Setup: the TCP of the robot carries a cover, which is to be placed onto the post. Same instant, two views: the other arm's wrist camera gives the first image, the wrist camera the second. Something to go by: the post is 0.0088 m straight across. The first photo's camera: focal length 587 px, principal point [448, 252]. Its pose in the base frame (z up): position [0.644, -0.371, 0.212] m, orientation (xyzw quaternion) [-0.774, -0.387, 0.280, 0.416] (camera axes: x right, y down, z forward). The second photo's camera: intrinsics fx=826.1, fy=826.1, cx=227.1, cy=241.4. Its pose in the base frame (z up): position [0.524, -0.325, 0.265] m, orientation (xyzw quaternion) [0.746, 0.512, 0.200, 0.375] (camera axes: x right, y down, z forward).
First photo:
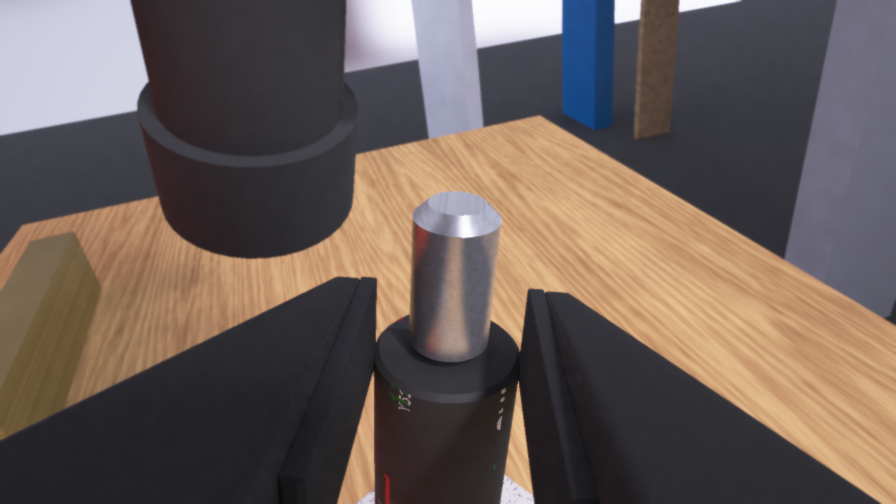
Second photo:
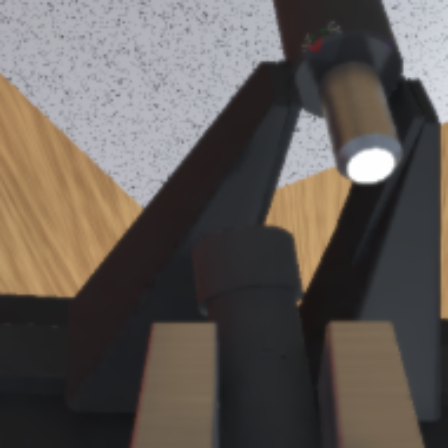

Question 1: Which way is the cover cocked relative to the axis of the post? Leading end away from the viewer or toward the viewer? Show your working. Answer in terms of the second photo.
If it were straight, the cover would be seen about 51° from end-on
It's seen about 69° from end-on
Its rear end leans 69 - 51 = 18° away from the viewer, so its leading end points toward the viewer
So: Toward
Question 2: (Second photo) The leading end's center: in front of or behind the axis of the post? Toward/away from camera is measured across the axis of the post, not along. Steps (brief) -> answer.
The second photo: leading end at [242, 244], post at [370, 166]
The first photo: leading end at [261, 195], post at [458, 202]
Let g be the gap along the axis, d the offset away from the second photo's camera, and s the offset to the right in the second photo
s ≈ -18.5 mm
In the second photo it looks 5.4 mm out along the axis: 0.74 g + 0.67 d + 0.08 s = 5.4
In the first photo it looks -0.4 mm out along the axis: 0.92 g - 0.37 d + 0.16 s = -0.4
Solving: g = 4.8 mm, d = 5.0 mm
So: Behind
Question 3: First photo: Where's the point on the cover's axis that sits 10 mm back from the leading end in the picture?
[250, 76]
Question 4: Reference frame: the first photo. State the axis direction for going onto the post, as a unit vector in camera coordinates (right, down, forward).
[-0.06, 0.88, 0.48]
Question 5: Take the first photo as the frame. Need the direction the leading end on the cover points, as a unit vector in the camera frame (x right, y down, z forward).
[-0.16, 0.69, 0.71]
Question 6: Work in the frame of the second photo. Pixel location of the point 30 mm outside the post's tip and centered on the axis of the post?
[425, 364]
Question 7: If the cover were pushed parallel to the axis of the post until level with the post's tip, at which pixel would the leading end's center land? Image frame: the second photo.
[239, 217]
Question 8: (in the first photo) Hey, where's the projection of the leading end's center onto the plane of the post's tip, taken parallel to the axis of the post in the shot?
[266, 250]
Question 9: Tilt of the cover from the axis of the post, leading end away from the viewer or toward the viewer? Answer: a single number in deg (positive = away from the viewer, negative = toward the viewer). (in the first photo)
17
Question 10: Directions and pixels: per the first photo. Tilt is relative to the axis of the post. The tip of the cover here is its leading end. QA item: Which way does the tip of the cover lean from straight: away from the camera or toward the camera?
The tip leans 17° away from the camera.
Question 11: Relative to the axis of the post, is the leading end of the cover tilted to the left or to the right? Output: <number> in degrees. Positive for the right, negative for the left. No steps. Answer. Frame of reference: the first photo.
-4
